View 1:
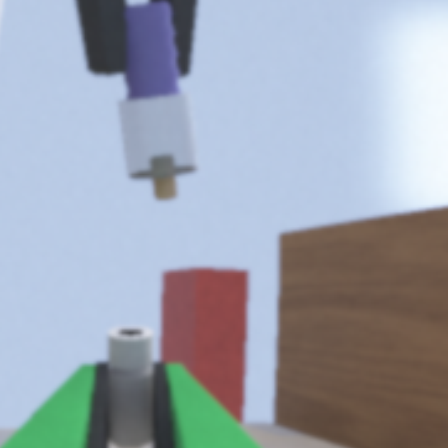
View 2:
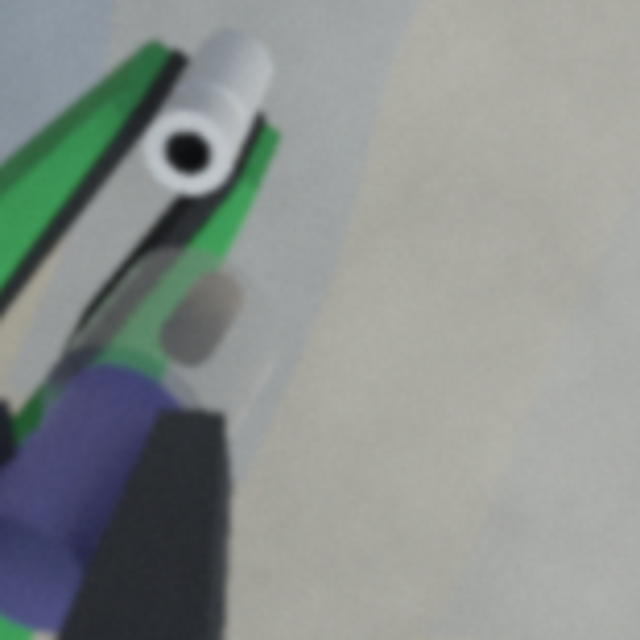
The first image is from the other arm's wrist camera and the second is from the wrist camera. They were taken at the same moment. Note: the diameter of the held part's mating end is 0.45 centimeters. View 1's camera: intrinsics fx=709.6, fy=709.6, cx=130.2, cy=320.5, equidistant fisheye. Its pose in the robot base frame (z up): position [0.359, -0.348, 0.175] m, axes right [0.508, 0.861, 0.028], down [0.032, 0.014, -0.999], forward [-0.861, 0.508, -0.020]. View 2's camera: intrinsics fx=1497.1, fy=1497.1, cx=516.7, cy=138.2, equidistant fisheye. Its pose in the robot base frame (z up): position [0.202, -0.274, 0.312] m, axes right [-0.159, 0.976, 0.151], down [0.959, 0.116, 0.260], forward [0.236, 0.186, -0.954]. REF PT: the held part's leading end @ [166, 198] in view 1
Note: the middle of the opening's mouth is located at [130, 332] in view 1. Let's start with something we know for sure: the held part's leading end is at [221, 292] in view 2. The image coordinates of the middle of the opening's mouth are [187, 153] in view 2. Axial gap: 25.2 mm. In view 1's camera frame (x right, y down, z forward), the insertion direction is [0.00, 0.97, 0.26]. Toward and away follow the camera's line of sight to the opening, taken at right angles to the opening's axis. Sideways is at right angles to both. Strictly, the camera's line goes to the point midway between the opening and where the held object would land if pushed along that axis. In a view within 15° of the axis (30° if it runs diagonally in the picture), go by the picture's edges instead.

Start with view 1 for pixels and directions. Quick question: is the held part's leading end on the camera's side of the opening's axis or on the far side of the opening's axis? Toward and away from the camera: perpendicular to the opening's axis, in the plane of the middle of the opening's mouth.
far side
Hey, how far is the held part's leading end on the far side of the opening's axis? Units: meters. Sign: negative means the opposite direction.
0.0052
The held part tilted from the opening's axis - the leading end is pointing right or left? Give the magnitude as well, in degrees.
right, 7°
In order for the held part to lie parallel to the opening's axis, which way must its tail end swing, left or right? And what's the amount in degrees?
right, 7°
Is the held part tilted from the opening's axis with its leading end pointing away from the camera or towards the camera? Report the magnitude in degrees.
away, 5°
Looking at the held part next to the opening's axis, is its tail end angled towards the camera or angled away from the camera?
towards
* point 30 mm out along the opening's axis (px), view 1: [130, 174]
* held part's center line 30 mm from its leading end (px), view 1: [146, 42]
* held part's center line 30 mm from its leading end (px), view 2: [67, 511]
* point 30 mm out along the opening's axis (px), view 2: [107, 313]
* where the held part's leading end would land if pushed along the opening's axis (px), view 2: [272, 159]
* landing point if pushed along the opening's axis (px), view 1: [165, 325]
